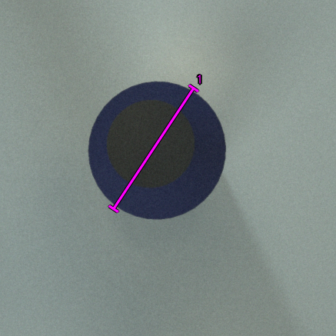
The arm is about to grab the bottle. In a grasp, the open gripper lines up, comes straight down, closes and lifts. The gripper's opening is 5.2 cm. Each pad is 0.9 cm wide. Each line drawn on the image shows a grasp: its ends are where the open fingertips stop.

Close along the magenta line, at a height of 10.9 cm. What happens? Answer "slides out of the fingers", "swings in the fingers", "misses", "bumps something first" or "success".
success
